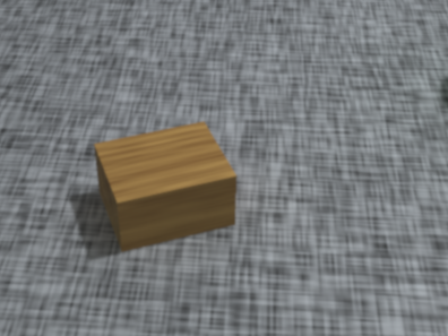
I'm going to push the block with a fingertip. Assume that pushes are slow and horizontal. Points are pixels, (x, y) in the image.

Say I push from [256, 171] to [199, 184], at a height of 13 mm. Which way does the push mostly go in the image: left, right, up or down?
left

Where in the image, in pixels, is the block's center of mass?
[164, 184]

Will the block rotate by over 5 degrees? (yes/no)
no
